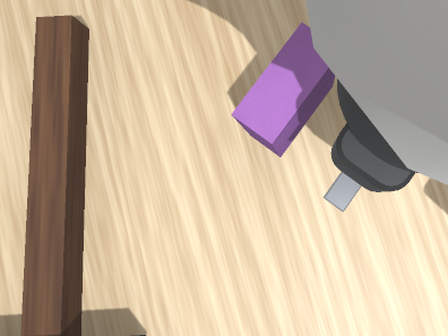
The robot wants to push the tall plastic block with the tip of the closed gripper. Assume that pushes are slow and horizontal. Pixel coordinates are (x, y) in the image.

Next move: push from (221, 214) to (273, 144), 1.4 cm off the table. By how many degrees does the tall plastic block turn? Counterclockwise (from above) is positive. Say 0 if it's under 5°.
0
